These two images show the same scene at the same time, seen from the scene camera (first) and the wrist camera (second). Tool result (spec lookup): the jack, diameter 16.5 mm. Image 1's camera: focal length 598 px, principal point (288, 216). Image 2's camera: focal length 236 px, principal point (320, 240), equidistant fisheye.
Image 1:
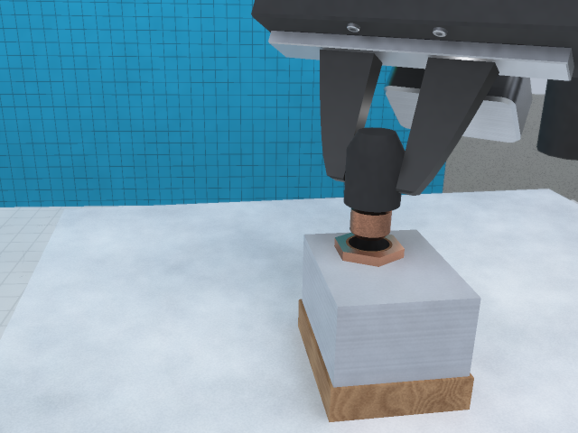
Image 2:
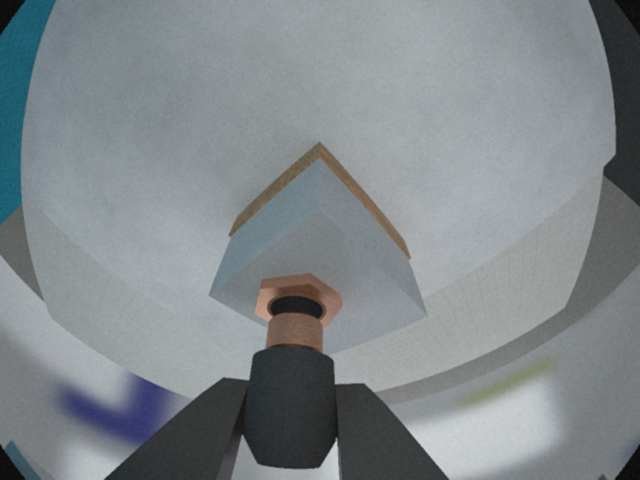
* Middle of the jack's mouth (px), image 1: (368, 243)
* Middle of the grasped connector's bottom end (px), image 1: (369, 235)
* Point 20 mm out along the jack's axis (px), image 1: (372, 195)
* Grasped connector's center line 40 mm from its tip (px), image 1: (376, 137)
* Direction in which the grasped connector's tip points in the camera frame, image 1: [-0.02, 0.94, 0.35]
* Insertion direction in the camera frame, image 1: [-0.02, 0.94, 0.35]
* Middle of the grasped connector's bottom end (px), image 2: (295, 320)
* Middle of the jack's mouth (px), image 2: (296, 311)
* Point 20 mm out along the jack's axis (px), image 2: (292, 372)
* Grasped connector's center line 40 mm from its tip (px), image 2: (288, 457)
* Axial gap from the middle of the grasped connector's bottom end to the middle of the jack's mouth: 3.3 mm
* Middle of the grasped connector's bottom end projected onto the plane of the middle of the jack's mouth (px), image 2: (296, 311)
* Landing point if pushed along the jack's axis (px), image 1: (368, 243)

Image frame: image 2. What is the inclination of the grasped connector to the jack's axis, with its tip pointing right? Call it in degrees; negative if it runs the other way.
0

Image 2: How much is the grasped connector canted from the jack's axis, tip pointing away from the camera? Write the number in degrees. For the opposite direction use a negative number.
0

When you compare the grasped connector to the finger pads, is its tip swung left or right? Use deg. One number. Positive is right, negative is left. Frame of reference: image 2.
0
